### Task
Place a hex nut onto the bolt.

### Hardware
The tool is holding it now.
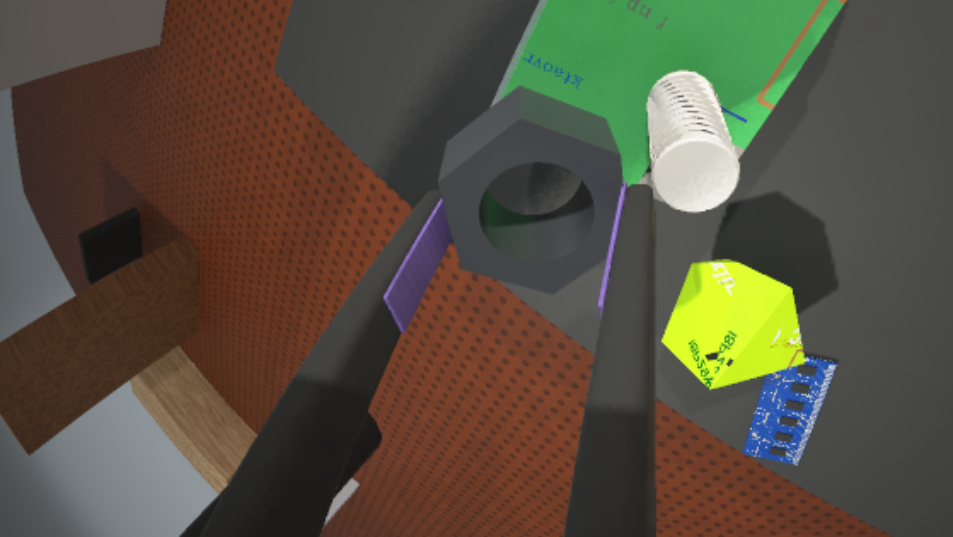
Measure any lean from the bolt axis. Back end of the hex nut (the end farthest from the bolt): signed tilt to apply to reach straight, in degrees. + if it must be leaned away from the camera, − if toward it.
4°

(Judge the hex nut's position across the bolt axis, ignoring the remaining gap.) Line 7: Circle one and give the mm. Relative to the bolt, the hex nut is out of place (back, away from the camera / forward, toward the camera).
Forward, toward the camera, 4.7 mm

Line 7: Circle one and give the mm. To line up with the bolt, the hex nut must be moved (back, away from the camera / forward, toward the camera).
Back, away from the camera, 4.7 mm

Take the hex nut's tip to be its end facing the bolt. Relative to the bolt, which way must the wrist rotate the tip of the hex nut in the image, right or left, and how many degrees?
Right, 11 degrees

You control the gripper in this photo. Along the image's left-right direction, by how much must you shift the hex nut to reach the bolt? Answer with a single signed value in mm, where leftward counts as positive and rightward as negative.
-41.3 mm

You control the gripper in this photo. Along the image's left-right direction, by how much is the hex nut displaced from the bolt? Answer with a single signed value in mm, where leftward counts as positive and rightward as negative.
+41.3 mm
